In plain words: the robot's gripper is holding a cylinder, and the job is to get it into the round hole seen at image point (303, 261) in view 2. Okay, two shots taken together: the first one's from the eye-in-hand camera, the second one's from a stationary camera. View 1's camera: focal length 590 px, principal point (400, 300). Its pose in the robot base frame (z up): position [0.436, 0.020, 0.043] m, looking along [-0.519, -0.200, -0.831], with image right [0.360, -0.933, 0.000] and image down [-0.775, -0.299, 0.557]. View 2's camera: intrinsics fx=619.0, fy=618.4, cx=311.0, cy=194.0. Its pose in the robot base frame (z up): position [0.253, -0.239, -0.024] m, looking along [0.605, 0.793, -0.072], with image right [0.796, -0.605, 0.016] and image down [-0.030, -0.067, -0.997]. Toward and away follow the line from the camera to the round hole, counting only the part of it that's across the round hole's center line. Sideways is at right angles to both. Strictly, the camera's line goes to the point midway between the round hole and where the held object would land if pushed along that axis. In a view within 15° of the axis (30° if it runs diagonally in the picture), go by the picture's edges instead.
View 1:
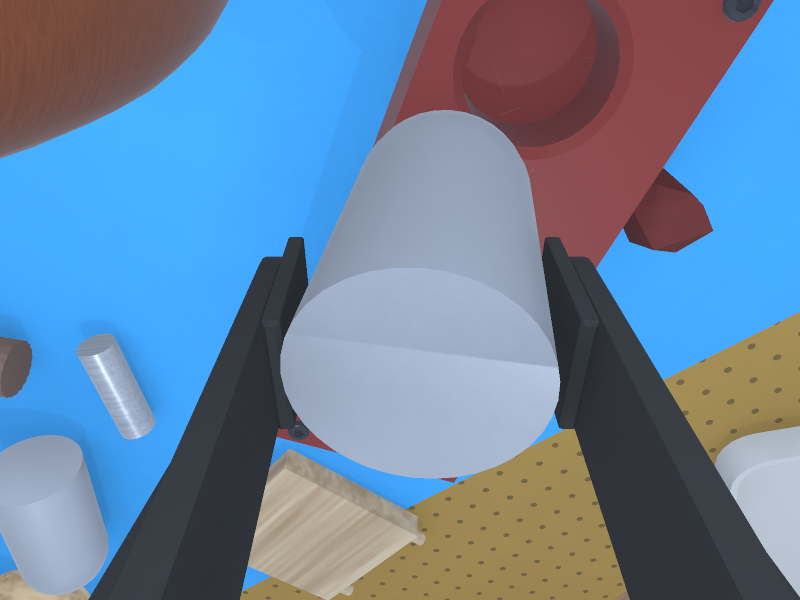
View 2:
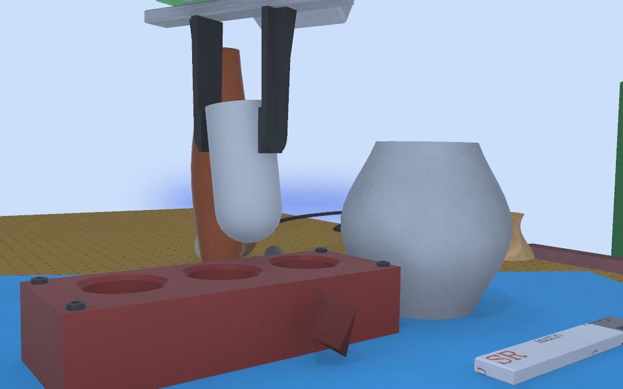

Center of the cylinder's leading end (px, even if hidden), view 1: (447, 168)
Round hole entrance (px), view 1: (542, 73)
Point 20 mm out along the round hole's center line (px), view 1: (566, 102)
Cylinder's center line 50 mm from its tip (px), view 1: (425, 322)
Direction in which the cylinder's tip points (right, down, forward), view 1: [0.12, -0.56, 0.82]
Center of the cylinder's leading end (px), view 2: (251, 242)
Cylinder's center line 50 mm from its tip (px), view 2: (241, 130)
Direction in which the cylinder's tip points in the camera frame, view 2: [0.09, 1.00, 0.02]
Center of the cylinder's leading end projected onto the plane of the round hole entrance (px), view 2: (251, 262)
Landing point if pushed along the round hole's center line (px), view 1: (444, 152)
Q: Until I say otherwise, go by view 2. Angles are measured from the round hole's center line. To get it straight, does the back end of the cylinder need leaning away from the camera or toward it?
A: Toward the camera
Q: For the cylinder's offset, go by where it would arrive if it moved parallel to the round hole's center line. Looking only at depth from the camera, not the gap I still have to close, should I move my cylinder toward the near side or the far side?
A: Toward the far side.
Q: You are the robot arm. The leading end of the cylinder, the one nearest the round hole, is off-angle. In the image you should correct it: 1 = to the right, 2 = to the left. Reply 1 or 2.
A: 2
